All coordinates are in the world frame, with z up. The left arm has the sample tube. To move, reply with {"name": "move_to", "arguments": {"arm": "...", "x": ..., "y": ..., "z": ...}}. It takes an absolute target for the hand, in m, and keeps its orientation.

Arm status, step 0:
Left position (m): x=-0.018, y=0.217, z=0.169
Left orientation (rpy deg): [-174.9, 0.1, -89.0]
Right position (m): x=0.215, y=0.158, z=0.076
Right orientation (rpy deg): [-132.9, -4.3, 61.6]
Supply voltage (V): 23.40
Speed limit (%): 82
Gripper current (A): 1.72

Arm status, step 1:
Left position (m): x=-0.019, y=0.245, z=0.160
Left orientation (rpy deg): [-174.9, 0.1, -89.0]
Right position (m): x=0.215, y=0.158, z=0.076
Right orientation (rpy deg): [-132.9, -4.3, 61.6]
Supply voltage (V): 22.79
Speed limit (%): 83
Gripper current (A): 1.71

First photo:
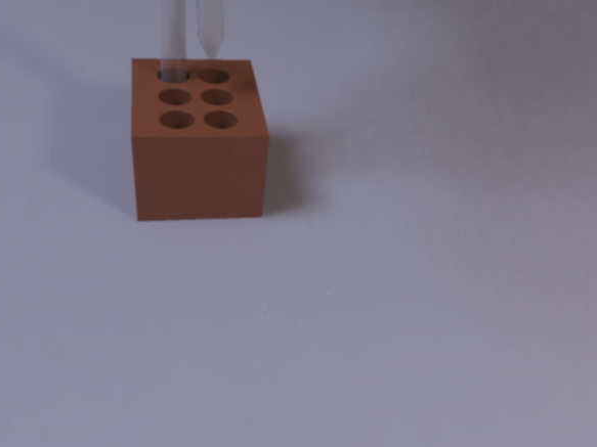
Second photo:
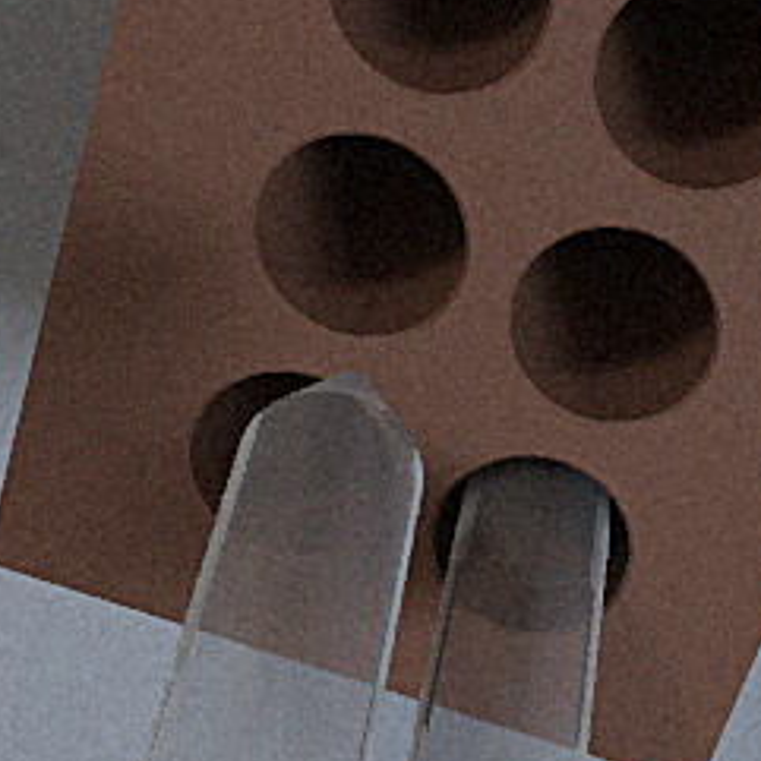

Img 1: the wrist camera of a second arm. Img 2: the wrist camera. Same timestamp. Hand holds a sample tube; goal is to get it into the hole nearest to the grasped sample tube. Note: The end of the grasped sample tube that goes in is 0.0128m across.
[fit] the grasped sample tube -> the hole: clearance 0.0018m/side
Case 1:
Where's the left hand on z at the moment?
0.160 m

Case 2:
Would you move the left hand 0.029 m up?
{"name": "move_to", "arguments": {"arm": "left", "x": -0.019, "y": 0.245, "z": 0.189}}
